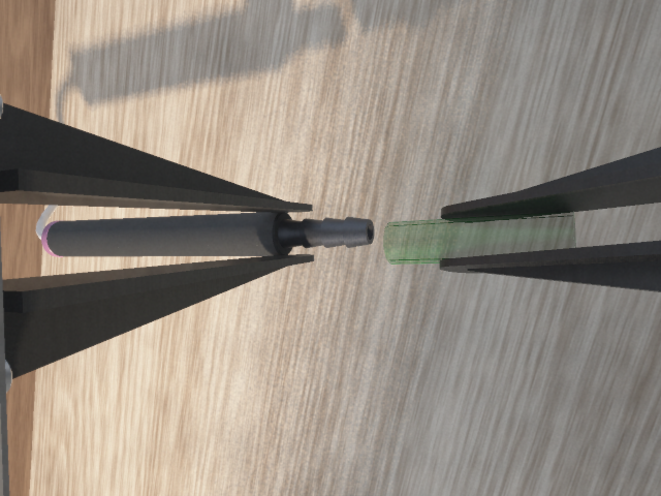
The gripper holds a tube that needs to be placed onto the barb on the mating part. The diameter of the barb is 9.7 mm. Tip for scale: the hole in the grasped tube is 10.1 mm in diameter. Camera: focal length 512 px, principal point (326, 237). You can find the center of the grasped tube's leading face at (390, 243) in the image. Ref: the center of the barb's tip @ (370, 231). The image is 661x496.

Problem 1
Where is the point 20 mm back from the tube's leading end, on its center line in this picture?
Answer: (460, 240)

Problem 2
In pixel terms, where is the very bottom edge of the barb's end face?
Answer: (370, 244)

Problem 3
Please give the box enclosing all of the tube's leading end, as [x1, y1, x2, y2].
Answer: [382, 222, 398, 264]

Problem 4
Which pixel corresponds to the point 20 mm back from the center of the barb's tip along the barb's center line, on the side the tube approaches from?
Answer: (435, 230)

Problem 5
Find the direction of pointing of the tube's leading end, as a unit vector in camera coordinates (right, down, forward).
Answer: [-0.88, 0.04, 0.47]

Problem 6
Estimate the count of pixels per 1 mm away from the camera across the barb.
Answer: 1.2

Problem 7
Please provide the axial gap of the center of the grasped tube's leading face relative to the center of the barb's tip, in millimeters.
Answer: 8

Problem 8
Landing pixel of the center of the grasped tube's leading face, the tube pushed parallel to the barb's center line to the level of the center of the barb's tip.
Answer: (364, 243)

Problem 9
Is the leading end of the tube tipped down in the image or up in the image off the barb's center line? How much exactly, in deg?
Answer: 2° down

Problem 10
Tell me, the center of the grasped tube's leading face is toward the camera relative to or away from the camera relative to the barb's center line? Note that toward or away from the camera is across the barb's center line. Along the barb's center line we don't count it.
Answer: toward

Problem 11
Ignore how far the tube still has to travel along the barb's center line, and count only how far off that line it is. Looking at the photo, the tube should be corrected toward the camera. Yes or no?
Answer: No

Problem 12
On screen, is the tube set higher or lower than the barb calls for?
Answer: lower

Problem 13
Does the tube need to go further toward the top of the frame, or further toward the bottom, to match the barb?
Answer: Further toward the top

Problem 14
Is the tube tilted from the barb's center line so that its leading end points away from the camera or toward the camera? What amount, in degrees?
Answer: 3° away

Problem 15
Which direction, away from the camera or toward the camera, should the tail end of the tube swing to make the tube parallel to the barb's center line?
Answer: away
